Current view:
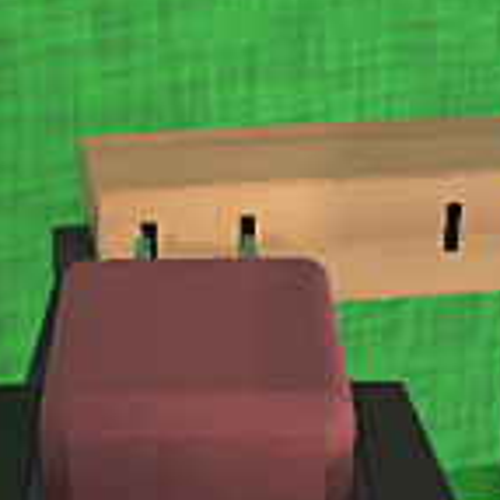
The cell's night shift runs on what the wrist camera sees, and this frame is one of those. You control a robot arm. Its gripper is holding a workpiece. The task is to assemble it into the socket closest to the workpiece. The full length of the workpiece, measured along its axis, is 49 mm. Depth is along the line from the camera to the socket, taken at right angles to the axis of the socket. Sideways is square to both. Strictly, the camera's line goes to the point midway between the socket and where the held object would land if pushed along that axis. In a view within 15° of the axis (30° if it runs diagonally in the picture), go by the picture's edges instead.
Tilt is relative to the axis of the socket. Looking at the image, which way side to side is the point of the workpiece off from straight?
Right
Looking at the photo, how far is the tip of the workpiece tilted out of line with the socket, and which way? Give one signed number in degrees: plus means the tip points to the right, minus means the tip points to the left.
10°
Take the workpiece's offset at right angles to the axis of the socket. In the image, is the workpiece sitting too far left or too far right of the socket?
Left
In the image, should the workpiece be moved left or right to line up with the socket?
Right
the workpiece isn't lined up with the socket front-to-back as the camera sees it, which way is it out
forward, toward the camera
